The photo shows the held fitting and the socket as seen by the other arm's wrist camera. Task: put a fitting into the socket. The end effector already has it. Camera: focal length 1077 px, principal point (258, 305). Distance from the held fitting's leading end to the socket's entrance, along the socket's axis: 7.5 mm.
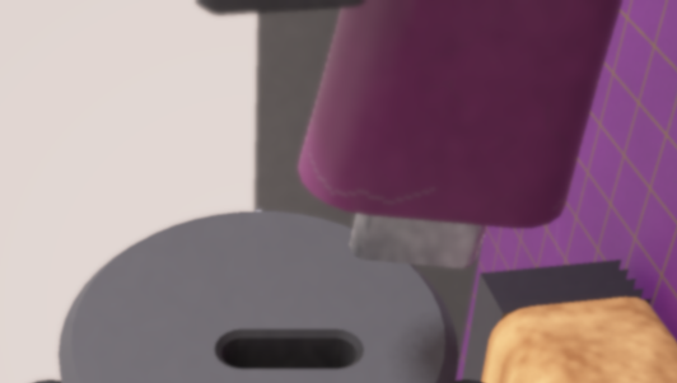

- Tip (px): (412, 255)
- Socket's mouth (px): (289, 348)
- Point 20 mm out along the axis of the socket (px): (296, 72)
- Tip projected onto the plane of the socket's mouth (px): (400, 344)
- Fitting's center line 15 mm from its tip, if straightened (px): (441, 24)
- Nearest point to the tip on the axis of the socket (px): (291, 259)
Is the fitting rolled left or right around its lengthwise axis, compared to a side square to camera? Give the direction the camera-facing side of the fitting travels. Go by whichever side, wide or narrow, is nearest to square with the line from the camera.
Right
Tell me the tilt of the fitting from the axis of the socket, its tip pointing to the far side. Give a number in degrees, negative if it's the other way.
-1
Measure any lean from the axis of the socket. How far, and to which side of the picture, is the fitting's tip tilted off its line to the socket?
6° to the left
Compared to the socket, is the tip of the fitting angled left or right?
Left.
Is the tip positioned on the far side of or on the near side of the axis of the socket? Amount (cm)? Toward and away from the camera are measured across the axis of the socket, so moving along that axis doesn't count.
Far side, 0.12 cm
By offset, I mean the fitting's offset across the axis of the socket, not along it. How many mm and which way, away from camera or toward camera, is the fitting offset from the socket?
1.2 mm away from the camera.
